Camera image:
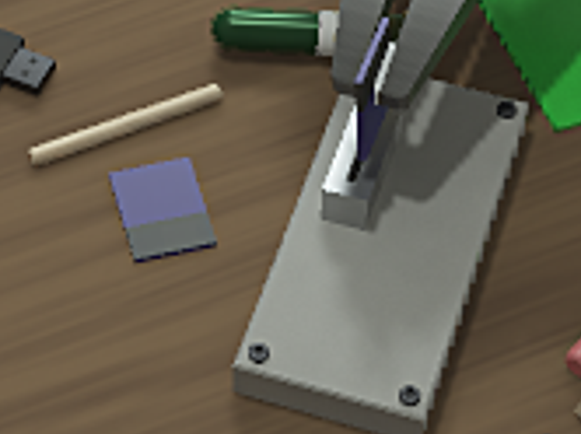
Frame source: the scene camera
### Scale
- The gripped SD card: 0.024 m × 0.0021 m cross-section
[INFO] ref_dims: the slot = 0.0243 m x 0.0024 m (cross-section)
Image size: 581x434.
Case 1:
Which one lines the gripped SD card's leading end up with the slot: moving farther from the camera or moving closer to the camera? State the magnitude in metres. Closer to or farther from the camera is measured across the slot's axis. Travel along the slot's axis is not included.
Closer, 0.0009 m

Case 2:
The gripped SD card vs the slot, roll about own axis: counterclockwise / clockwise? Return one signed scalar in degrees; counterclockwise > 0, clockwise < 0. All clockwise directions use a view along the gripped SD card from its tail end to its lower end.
-2

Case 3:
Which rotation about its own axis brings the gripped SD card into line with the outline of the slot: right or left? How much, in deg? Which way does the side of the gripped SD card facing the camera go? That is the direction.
Right, 2°

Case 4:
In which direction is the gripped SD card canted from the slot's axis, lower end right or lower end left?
Right

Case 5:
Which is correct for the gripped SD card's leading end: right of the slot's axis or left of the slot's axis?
Right

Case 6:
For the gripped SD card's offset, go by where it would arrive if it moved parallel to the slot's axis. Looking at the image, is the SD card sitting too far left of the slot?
No
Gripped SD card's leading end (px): (375, 129)
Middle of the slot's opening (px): (363, 147)
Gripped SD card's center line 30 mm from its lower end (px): (372, 54)
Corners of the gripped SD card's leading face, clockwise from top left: (385, 96), (392, 98), (365, 162), (358, 160)
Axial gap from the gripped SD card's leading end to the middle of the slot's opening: 0.0074 m
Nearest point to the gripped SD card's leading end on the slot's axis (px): (365, 130)
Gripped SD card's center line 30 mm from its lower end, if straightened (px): (383, 57)
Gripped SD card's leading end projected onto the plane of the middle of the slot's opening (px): (373, 146)
